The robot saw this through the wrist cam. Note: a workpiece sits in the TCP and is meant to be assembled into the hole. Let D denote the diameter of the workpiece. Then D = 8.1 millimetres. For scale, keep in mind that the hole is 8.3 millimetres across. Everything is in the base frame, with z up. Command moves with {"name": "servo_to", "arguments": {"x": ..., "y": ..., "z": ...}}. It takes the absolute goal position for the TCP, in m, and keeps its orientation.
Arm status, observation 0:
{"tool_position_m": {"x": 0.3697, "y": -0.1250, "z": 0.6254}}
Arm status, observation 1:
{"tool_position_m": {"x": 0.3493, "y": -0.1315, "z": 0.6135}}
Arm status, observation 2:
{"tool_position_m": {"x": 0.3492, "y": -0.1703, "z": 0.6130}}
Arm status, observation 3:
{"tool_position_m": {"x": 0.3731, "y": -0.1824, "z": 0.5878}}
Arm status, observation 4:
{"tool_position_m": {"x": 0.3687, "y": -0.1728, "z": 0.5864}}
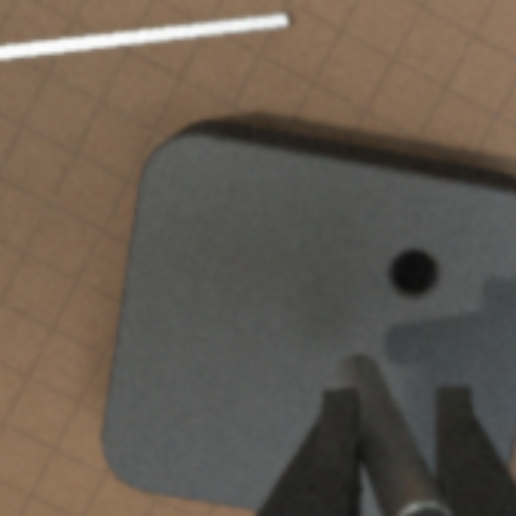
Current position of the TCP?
{"x": 0.3687, "y": -0.1728, "z": 0.5864}
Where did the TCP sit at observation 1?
{"x": 0.3493, "y": -0.1315, "z": 0.6135}
